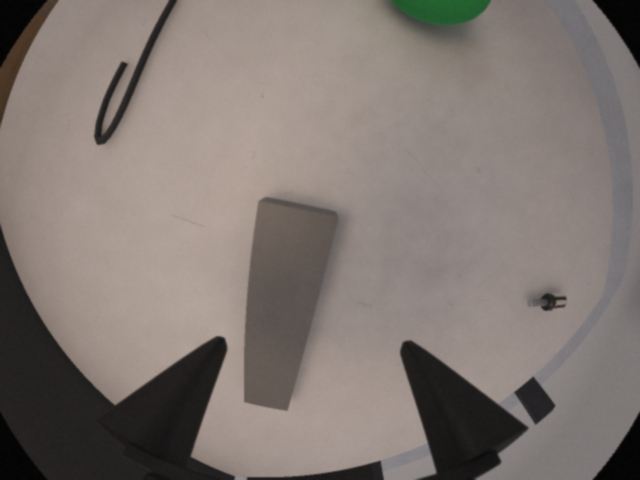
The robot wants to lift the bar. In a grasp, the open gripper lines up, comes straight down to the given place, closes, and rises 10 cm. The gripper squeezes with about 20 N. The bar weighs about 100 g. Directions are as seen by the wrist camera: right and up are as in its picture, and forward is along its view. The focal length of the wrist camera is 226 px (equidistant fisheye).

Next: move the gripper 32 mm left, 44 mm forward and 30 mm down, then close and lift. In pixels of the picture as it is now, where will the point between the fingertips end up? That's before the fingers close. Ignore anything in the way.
(268, 356)

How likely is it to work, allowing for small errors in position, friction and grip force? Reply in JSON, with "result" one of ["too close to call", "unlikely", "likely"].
{"result": "too close to call"}
